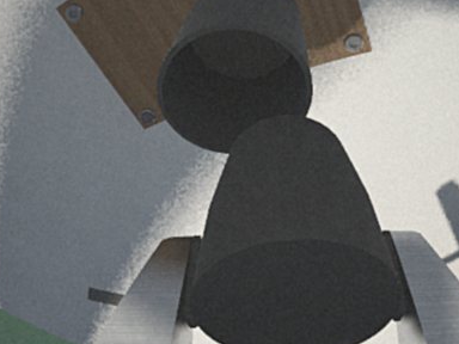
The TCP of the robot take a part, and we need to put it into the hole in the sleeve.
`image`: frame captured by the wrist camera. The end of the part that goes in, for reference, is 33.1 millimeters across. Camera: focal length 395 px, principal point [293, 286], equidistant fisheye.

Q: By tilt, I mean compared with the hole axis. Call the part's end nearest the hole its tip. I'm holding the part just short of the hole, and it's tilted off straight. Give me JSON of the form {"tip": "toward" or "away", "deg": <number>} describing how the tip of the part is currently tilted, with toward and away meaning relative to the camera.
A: {"tip": "away", "deg": 5}
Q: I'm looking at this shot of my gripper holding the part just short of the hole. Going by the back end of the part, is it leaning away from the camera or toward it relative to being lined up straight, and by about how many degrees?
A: Toward the camera, 5°
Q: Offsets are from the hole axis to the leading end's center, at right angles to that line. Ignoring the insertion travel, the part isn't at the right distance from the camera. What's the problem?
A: It's too far from the camera.
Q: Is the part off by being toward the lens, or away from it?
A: Away from the lens, 13 mm.
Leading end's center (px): [287, 166]
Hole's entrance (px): [233, 95]
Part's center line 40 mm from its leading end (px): [296, 310]
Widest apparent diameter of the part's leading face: 118 px
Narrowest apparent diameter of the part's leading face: 94 px
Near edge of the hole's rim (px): [233, 29]
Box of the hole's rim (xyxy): [162, 29, 306, 151]
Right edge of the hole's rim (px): [306, 97]
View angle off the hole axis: 31 degrees
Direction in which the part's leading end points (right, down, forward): [-0.05, -0.80, 0.60]
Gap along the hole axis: 9 mm
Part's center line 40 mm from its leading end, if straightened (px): [294, 320]
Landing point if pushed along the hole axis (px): [286, 142]
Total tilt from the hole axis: 5 degrees
